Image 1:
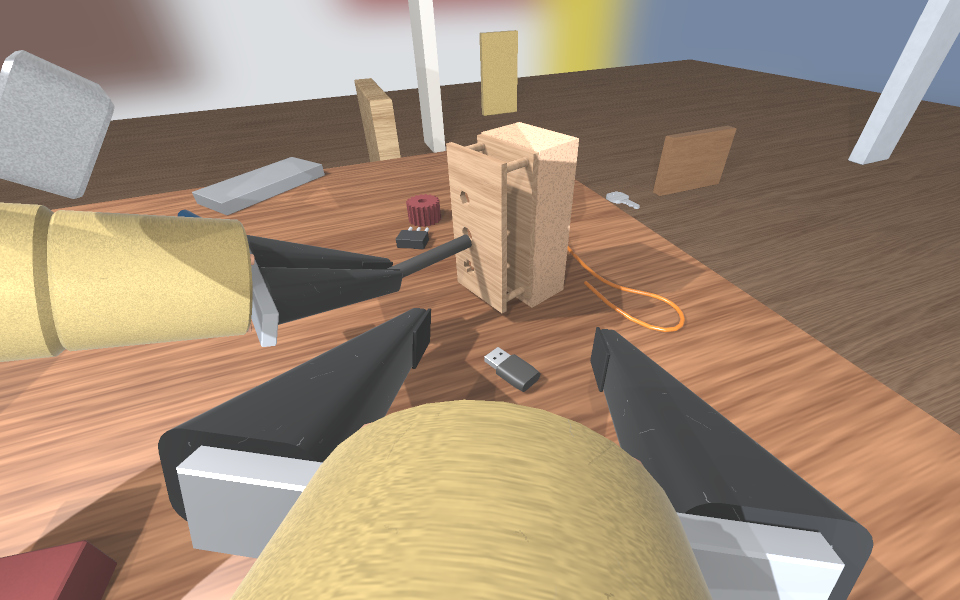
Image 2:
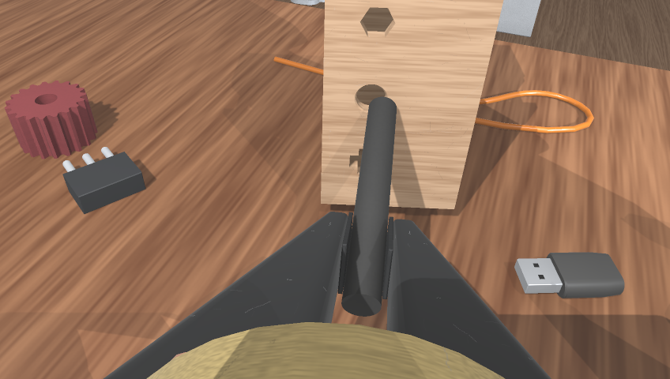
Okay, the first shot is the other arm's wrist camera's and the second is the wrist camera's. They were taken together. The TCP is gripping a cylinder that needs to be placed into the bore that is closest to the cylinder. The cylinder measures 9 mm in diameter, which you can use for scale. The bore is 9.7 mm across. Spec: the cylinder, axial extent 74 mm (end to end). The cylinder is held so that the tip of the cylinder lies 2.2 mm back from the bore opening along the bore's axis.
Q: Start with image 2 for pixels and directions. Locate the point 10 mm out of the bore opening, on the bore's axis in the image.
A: (371, 115)
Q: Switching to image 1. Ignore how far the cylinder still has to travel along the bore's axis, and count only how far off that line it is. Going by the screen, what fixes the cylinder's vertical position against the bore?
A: Bring it higher
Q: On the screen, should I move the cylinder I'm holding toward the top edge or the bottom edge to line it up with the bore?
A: top
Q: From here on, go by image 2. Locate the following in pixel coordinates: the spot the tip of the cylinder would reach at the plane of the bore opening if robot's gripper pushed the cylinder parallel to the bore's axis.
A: (382, 104)
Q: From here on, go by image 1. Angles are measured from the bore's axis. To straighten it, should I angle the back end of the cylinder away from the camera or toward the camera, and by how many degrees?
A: Toward the camera, 7 degrees
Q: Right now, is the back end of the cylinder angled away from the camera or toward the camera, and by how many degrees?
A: Away from the camera, 7 degrees
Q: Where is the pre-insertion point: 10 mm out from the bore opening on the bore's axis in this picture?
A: (454, 239)
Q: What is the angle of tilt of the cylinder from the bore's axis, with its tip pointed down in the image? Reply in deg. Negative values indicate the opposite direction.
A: -1
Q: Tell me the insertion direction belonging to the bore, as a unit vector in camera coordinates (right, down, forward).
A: [0.77, -0.41, 0.49]
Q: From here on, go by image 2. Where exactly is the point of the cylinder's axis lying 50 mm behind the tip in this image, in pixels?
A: (369, 225)
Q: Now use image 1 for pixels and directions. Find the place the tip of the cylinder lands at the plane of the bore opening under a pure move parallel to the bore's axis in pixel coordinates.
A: (470, 239)
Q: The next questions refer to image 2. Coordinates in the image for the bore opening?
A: (371, 98)
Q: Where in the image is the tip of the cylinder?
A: (382, 108)
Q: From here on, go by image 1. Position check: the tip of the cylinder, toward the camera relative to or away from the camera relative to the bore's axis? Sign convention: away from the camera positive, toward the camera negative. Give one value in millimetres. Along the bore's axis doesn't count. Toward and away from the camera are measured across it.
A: -2
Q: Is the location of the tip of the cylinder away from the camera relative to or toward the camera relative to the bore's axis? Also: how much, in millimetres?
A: toward, 2 mm
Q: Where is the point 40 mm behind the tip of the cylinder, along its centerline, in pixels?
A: (413, 265)
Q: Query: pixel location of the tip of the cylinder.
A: (467, 240)
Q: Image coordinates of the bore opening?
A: (466, 234)
